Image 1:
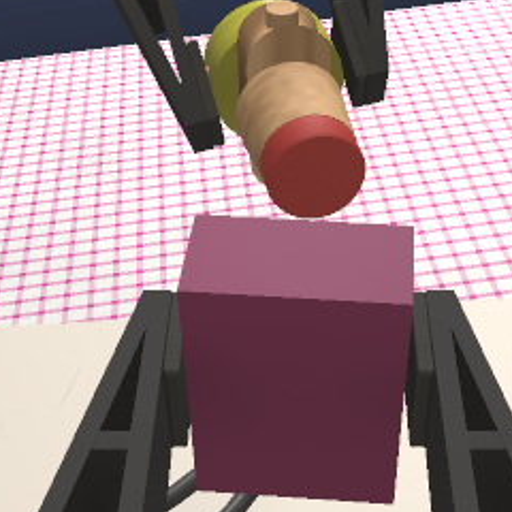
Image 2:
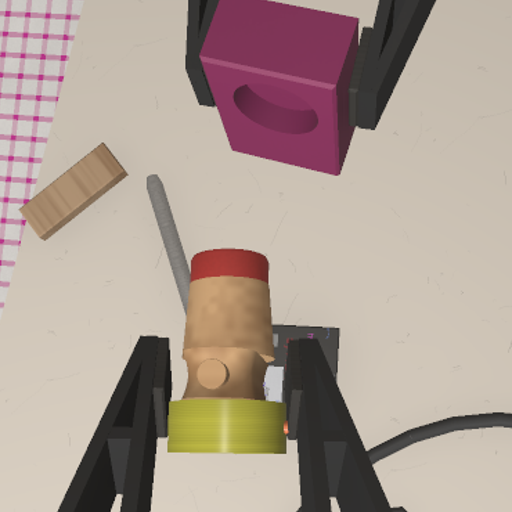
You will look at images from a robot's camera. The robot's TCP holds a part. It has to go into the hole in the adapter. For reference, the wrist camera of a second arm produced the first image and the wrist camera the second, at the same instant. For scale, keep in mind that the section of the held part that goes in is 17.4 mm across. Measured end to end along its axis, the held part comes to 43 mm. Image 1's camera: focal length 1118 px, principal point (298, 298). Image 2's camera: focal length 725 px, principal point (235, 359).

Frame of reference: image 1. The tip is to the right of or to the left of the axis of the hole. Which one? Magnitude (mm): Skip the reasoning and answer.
Right, 0.6 mm
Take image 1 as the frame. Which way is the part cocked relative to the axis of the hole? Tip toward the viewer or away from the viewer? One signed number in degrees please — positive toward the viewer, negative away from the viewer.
5
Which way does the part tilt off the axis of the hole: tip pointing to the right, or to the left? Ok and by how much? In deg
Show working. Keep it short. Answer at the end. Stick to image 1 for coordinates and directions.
Tip at (317, 178)
30 mm back along its center line: (281, 91)
If it were straight, that would be at (329, 82)
The difference has a component of 46.6 px to the left
At about 5.3 px/mm, that's 46.6 / 5.3 = 8.8 mm
Its back end leans asin(8.8 / 30) = 17° that way, so its tip points to the right
So: Right, 17°
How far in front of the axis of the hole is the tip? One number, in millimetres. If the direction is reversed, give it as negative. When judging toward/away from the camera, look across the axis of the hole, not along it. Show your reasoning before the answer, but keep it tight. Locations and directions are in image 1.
Image 1: tip at (317, 178), hole at (299, 292)
Image 2: tip at (229, 259), hole at (275, 110)
Let g be the gap along the axis, d the offset away from image 1's camera, and s the offset to the right in image 1
s ≈ 0.6 mm
In image 1 it looks 19.4 mm out along the axis: 0.68 g - 0.73 d = 19.4
In image 2 it looks 32.8 mm out along the axis: 0.89 g + 0.42 d + 0.16 s = 32.8
Solving: g = 34.2 mm, d = 5.3 mm
So: -5.3
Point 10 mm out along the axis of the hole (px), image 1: (305, 247)
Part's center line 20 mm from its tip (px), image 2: (228, 347)
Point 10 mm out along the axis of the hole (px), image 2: (261, 150)
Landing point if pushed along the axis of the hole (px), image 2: (277, 122)
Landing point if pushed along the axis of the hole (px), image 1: (300, 319)
